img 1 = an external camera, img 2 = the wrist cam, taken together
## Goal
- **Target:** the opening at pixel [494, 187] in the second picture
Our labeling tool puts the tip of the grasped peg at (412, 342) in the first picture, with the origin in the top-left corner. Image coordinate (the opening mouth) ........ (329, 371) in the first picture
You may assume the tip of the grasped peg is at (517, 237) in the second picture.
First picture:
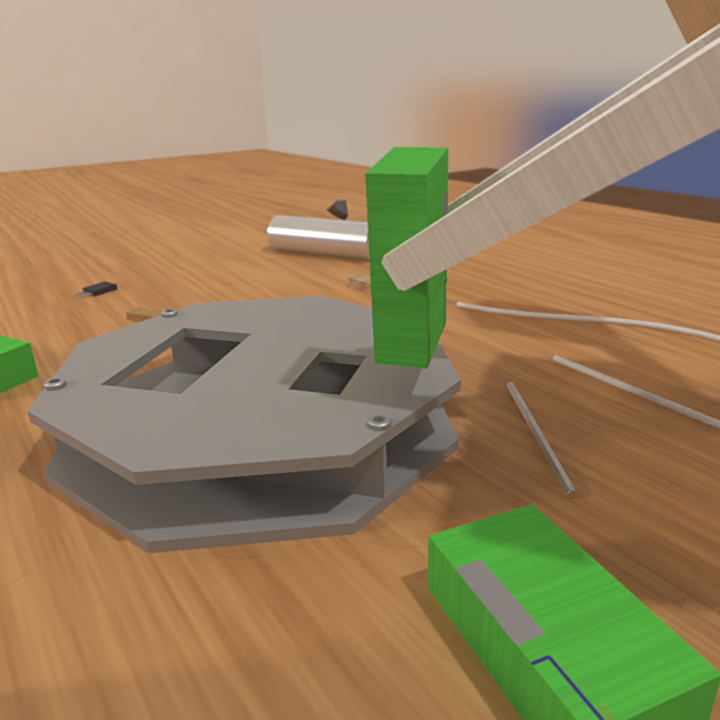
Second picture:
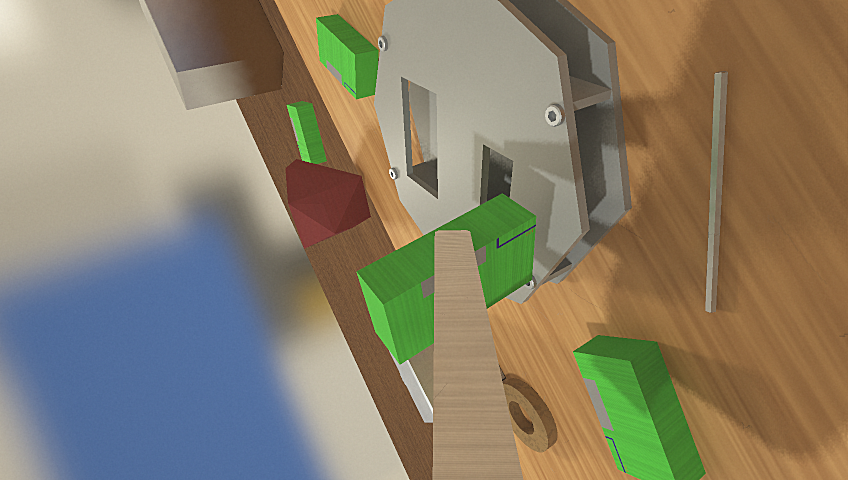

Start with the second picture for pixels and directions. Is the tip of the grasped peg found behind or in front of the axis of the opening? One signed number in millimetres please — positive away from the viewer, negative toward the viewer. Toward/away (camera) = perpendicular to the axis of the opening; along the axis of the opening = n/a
-19.1
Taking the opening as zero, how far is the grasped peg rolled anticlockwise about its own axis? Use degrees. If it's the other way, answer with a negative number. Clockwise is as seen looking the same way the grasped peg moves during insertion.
-1.1
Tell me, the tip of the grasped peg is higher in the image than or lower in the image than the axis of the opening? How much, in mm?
19.8 mm lower
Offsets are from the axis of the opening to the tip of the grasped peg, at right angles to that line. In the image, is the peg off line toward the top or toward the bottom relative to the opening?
Toward the bottom
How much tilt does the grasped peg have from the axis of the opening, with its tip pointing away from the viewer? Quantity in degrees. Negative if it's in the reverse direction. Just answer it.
-4.4
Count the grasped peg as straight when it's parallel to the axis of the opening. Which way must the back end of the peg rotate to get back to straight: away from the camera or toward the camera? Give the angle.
Toward the camera, 4.4°
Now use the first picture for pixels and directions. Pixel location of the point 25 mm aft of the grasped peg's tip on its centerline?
(410, 264)
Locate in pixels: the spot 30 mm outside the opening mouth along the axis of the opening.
(325, 282)
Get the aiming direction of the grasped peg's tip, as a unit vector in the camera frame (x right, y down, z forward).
[0.05, 0.86, 0.50]
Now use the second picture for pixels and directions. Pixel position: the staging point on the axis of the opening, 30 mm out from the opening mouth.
(430, 213)
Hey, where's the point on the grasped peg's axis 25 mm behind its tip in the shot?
(458, 273)
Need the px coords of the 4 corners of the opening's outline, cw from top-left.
(483, 144), (513, 161), (506, 229), (479, 210)
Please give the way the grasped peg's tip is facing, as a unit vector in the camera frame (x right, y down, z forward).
[0.83, -0.45, 0.35]
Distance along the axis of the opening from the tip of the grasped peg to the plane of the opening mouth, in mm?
13.4 mm
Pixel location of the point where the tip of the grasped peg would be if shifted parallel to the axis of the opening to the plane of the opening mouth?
(546, 224)
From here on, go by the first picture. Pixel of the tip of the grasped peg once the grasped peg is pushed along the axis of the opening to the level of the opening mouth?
(411, 382)
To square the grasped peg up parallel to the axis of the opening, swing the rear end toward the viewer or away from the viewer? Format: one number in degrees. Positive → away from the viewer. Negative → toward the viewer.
6.4
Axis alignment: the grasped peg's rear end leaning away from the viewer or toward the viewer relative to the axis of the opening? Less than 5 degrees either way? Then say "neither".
Toward
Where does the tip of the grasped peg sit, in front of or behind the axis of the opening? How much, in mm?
8.9 mm in front
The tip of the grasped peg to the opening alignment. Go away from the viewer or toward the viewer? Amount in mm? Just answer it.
8.9 mm away
